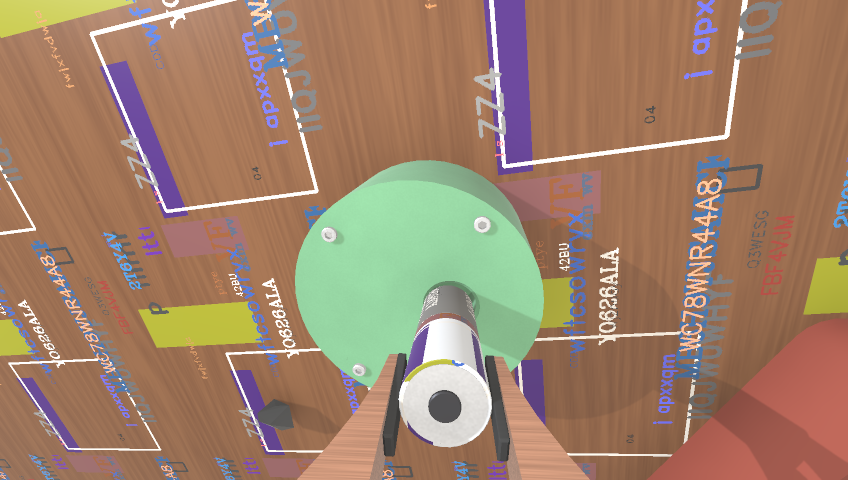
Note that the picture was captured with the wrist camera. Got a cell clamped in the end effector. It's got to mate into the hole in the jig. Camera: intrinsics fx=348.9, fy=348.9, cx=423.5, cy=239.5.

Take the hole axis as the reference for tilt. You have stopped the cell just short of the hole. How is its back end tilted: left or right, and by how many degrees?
Right, 1.7°
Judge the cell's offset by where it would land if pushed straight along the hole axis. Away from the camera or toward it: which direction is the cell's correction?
Away from the camera.
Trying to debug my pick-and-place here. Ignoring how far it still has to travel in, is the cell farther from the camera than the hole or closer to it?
Closer
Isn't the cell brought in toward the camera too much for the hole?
Yes
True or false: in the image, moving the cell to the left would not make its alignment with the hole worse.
False
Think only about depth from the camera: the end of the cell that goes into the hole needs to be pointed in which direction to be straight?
Toward the camera
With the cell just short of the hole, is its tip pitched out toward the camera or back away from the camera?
Back away from the camera
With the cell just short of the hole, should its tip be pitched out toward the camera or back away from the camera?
Out toward the camera
